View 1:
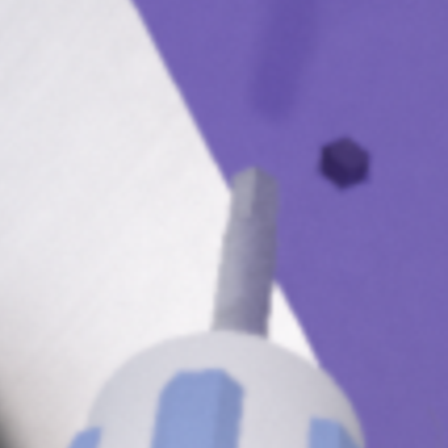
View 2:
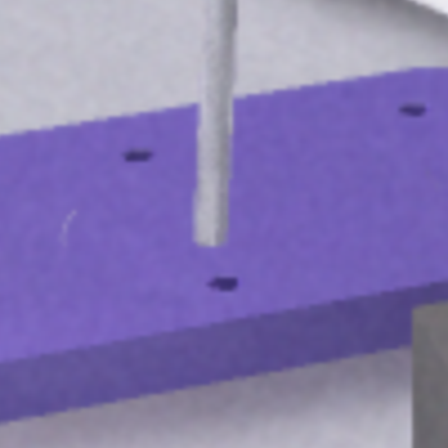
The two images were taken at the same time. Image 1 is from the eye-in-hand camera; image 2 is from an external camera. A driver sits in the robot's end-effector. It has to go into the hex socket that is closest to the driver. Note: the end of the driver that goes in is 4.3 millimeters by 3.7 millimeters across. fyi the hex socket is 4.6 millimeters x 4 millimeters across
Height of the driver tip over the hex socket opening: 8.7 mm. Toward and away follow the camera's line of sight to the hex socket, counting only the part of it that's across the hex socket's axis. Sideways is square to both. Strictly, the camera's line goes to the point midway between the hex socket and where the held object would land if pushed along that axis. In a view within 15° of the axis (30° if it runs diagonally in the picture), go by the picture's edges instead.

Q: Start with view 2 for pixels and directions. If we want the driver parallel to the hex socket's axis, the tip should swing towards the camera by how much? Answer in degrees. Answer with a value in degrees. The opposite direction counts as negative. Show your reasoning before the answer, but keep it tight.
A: If it were straight, the driver would be seen about 64° from end-on
It's seen about 70° from end-on
Its back end leans 70 - 64 = 6° further from the camera, so its tip points nearer to the camera
So: -6
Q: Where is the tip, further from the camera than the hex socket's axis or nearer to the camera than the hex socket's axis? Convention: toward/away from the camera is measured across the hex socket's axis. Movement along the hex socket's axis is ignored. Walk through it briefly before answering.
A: View 2: tip at (210, 242), hex socket at (224, 282)
View 1: tip at (255, 189), hex socket at (343, 165)
Let g be the gap along the axis, d the offset away from view 2's camera, and s the offset to the right in view 2
s ≈ -1.8 mm
In view 2 it looks 5.1 mm out along the axis: 0.89 g + 0.45 d = 5.1
In view 1 it looks -6.0 mm across the axis (right is positive): 0.87 d + 0.49 s = -6.0
Solving: g = 8.7 mm, d = -5.9 mm
So: nearer
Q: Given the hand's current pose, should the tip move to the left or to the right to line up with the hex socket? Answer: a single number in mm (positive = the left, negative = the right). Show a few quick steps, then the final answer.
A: Tip at (210, 242), hex socket at (224, 282)
Gap along the axis ≈ 8.7 mm
Pushed straight in, it lands at (211, 303)
Its miss has a component of 13.7 px to the left
Scale that way ≈ 7.76 px/mm
Offset = 13.7 / 7.76 = 1.8 mm
So: -1.8
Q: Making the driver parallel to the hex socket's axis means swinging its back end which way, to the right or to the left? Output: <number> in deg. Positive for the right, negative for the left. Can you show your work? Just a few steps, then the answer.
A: Tip at (210, 242)
30 mm back along its center line: (219, 16)
If it were straight, that would be at (206, 26)
The difference has a component of 13.7 px to the right
At about 7.9 px/mm, that's 13.7 / 7.9 = 1.7 mm
Its back end leans asin(1.7 / 30) = 3° that way, so its tip points to the left
So: -3
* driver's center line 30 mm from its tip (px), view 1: (236, 363)
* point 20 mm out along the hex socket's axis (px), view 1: (309, 258)
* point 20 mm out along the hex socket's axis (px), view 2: (222, 140)
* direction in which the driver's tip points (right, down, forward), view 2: [-0.06, 0.99, 0.13]
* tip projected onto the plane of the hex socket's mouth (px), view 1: (272, 151)
